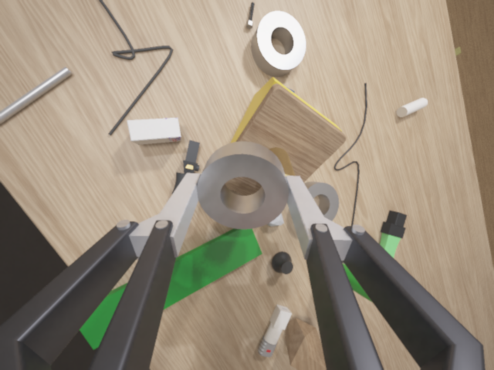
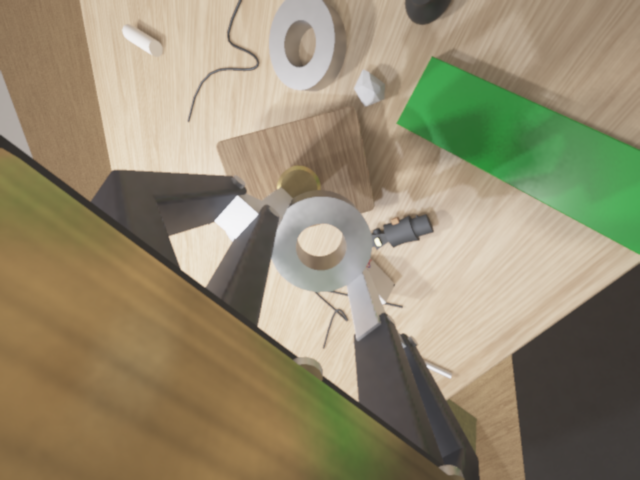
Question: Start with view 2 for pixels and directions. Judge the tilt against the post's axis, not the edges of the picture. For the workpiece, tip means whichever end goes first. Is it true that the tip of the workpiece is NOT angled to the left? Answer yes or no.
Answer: yes
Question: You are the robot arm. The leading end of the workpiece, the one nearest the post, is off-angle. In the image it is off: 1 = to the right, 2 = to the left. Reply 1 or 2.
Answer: 1
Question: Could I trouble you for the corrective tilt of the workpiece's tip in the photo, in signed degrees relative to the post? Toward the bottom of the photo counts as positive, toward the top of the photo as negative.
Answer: +4°
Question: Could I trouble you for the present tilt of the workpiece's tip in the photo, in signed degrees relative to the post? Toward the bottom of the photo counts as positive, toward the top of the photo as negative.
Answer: -4°
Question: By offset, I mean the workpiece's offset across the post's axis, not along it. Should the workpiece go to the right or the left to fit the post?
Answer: It should go to the left.
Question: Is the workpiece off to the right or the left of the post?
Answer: It's off to the right.
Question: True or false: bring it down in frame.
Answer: False
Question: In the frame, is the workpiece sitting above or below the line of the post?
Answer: Below
